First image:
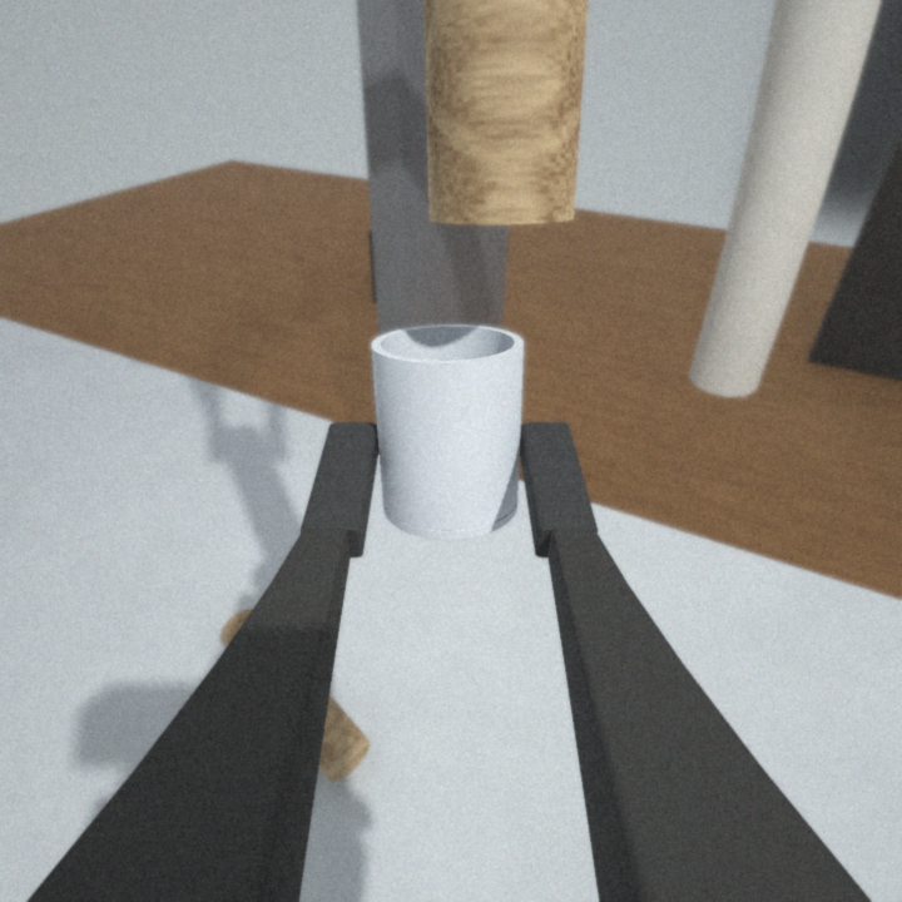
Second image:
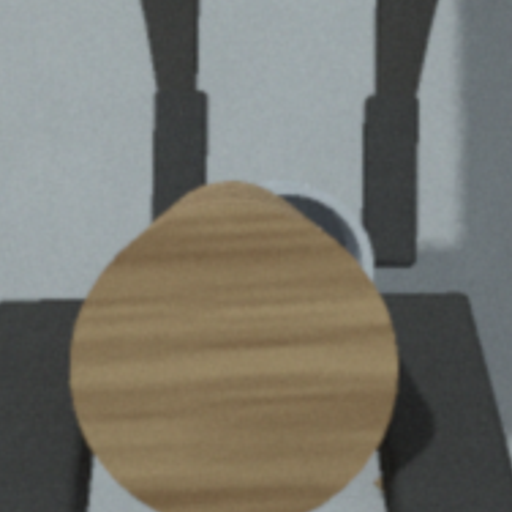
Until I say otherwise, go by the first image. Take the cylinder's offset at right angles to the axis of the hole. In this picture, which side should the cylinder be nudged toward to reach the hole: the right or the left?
It should be nudged toward the left.
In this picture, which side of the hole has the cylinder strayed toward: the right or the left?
It has strayed toward the right.
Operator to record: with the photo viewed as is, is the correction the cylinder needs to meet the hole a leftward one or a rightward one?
Leftward
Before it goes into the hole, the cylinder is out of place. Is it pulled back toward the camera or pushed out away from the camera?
Pulled back
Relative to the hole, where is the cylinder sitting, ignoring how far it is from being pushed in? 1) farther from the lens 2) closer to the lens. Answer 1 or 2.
2
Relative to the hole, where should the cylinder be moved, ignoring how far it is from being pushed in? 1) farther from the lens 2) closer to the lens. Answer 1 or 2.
1
